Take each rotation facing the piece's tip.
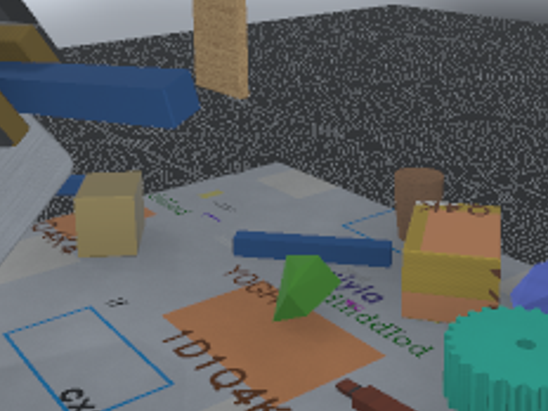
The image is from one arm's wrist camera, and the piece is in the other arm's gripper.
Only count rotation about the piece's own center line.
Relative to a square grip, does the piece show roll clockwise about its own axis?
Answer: Yes
